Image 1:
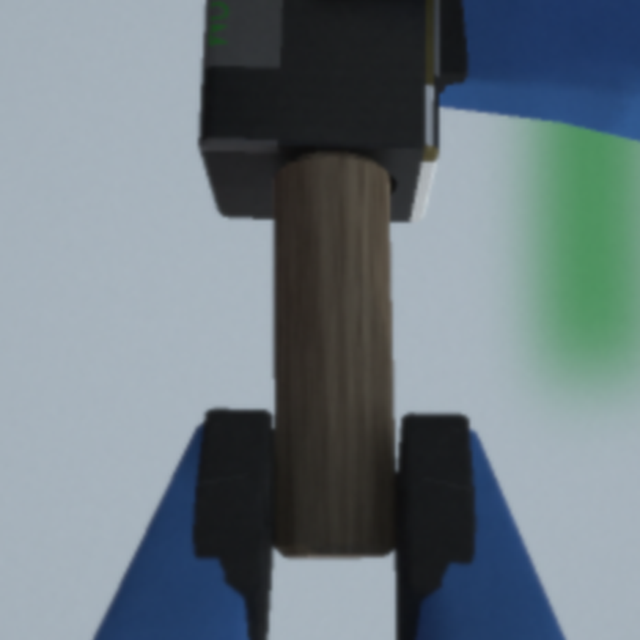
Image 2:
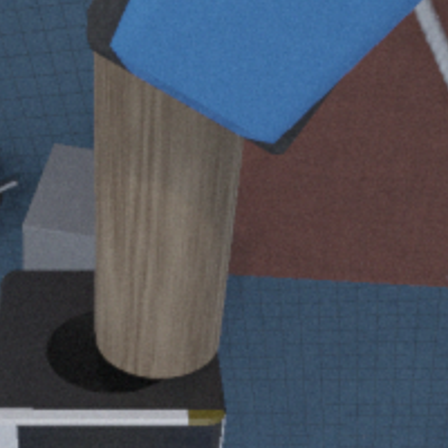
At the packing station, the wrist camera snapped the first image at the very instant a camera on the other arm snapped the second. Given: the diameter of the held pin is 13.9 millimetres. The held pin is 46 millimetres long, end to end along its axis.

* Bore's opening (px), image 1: (337, 184)
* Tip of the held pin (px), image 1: (331, 171)
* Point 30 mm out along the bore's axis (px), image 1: (331, 421)
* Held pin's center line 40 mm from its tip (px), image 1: (335, 504)
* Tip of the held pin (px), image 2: (157, 343)
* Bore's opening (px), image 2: (112, 349)
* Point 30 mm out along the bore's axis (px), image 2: (115, 88)
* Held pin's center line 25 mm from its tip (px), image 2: (168, 138)
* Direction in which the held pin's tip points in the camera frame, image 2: [-0.01, 0.70, 0.72]
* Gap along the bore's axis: 0.4 mm
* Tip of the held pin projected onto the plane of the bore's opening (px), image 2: (156, 345)
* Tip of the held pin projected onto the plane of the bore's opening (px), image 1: (331, 168)
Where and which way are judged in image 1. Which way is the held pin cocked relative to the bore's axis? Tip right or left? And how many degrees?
Left, 2°
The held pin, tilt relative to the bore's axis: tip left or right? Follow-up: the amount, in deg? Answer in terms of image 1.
Left, 2°
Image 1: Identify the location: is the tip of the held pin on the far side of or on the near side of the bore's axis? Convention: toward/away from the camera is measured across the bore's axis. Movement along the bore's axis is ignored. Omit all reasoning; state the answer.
Near side
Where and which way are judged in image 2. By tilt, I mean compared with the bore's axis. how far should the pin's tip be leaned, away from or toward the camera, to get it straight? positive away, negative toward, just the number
-2°
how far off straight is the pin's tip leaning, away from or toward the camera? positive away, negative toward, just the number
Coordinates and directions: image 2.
+2°
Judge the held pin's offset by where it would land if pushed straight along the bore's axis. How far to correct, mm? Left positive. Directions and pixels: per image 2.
5.0 mm
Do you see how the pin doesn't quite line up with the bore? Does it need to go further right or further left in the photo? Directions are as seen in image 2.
It needs to go further left.
